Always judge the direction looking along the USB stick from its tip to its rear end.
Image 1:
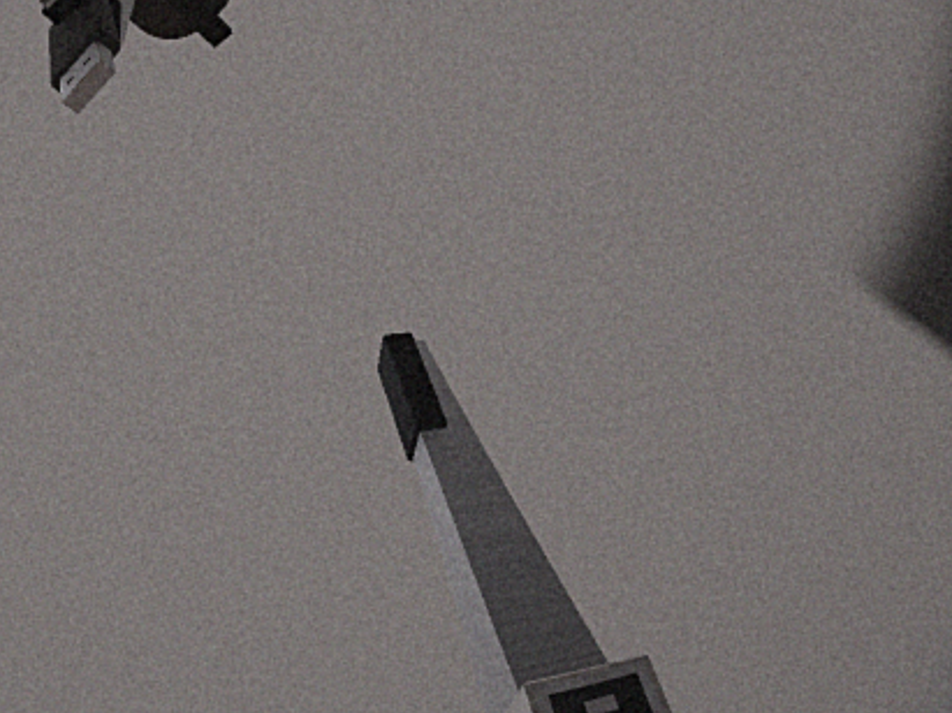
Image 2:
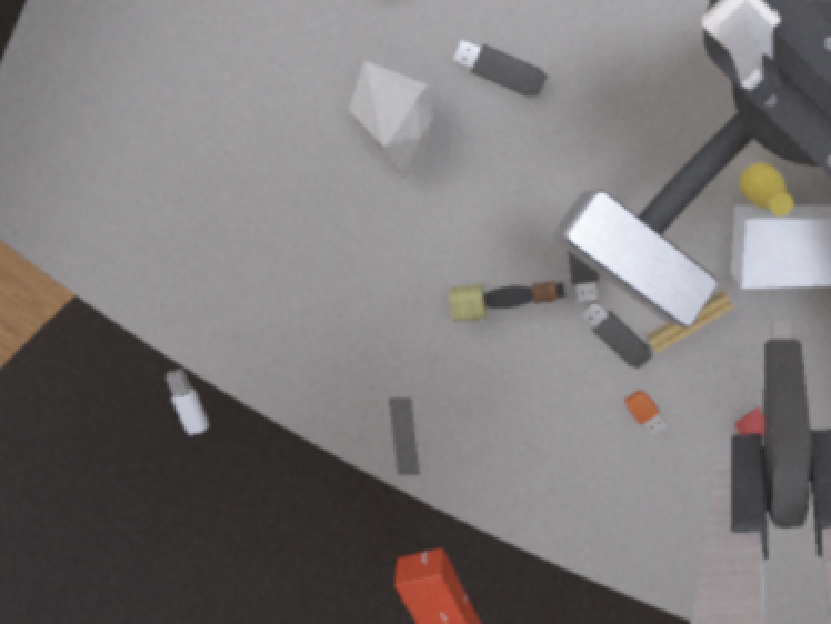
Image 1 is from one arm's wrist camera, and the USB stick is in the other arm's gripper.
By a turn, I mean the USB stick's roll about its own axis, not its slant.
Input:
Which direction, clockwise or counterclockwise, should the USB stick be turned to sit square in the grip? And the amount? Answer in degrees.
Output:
4° clockwise
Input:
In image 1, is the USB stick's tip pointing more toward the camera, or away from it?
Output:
Toward
